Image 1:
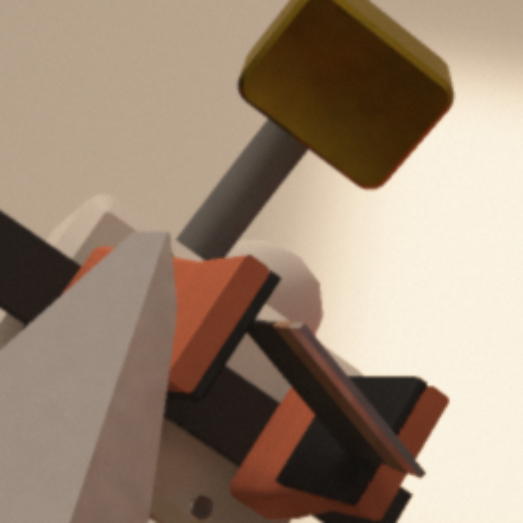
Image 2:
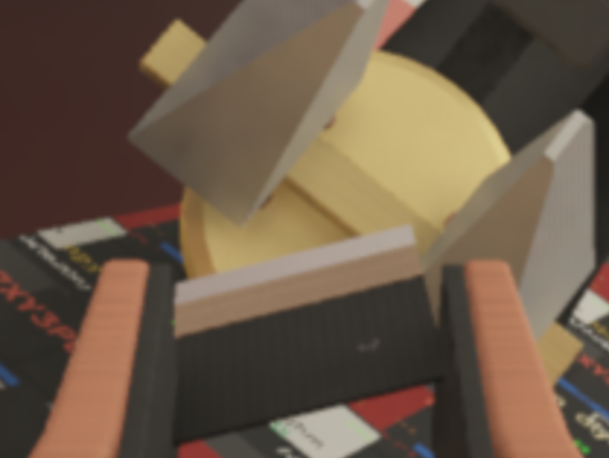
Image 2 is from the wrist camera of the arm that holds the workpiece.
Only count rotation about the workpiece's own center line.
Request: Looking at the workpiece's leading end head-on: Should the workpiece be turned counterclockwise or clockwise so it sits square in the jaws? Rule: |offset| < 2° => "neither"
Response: Counterclockwise
